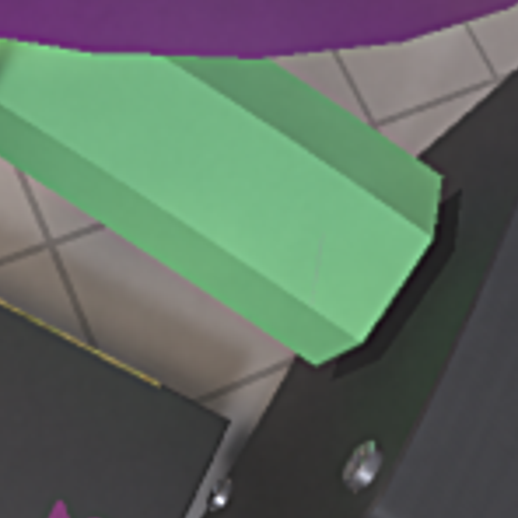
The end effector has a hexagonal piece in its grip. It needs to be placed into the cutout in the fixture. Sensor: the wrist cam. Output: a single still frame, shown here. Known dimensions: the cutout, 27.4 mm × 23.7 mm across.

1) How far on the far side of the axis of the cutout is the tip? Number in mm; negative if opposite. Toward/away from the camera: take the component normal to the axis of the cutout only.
-0.1

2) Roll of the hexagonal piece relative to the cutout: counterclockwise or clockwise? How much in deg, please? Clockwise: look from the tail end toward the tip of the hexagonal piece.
0 degrees

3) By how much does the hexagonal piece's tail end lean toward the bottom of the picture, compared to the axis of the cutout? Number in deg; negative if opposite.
0
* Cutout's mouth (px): (397, 286)
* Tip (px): (379, 272)
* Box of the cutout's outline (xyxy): [333, 192, 461, 379]
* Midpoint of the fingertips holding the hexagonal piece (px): (4, 66)
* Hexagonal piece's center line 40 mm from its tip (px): (92, 82)
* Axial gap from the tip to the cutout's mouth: 2.8 mm
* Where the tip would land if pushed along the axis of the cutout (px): (398, 285)
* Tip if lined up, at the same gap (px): (378, 273)
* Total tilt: 0 degrees
